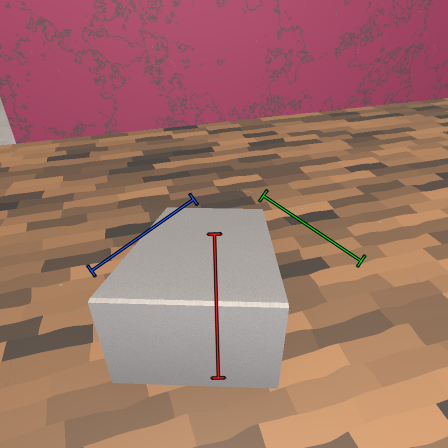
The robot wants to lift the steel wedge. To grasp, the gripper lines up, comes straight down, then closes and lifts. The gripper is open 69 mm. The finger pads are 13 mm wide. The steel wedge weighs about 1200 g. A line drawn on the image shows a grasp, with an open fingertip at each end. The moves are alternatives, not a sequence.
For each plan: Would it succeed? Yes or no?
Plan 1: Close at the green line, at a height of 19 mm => No
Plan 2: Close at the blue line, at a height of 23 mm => No
